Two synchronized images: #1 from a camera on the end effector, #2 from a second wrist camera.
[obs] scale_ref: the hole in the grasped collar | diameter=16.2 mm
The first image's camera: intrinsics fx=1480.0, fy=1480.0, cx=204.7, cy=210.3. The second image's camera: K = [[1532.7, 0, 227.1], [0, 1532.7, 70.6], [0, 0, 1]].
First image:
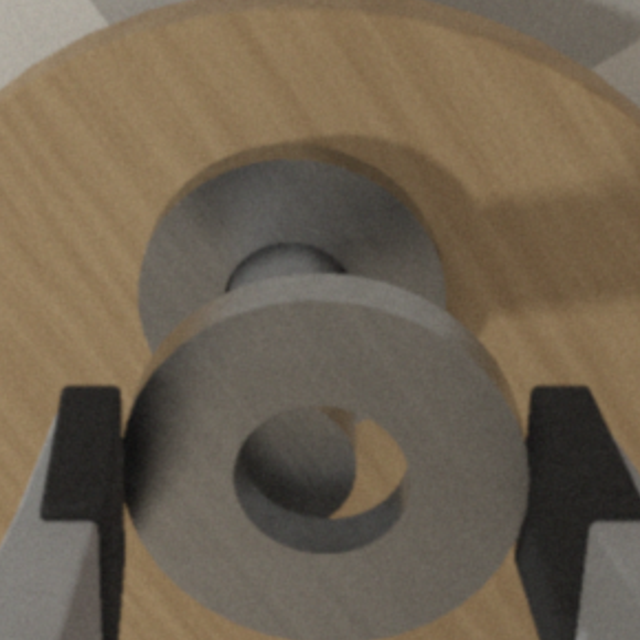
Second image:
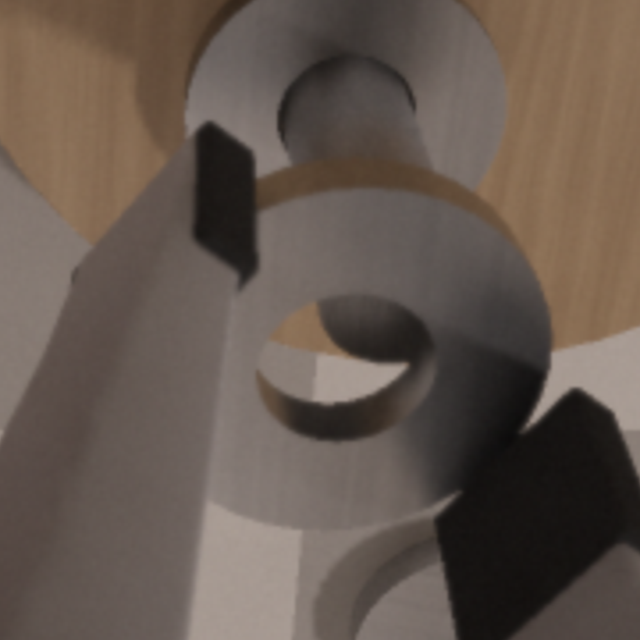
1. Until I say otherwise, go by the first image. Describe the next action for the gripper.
Shift the grasped collar 4 mm left and 5 mm away from the camera. Then guide it straight on.
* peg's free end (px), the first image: (280, 467)
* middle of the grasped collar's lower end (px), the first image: (323, 447)
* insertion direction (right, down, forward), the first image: [0.08, -0.39, 0.92]
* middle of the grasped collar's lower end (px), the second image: (336, 332)
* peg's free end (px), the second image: (396, 300)
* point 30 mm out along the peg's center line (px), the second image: (458, 525)
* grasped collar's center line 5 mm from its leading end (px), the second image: (345, 365)
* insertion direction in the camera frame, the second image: [-0.06, -0.44, 0.90]
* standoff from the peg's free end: 3 mm
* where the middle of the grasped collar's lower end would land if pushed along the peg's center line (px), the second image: (332, 310)
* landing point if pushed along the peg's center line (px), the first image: (323, 429)
